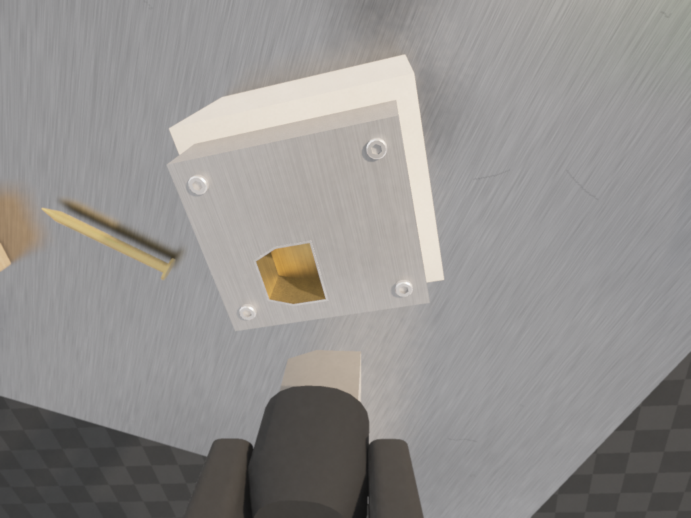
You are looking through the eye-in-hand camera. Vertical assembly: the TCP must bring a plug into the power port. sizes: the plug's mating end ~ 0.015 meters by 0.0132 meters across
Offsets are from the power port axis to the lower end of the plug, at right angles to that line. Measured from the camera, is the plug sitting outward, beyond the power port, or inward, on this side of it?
Outward
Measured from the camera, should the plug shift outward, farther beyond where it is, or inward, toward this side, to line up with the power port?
Inward
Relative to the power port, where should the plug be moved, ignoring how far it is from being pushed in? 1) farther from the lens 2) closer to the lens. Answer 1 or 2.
2
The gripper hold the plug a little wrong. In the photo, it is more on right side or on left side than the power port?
Right side
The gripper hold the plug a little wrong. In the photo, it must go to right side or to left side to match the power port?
Left side
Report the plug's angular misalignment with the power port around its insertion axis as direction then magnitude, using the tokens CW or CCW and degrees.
CW 12
